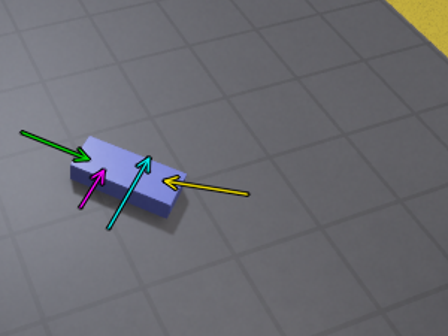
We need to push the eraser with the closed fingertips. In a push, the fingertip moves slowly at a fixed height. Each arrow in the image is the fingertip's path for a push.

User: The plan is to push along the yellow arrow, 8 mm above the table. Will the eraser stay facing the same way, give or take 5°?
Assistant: Yes
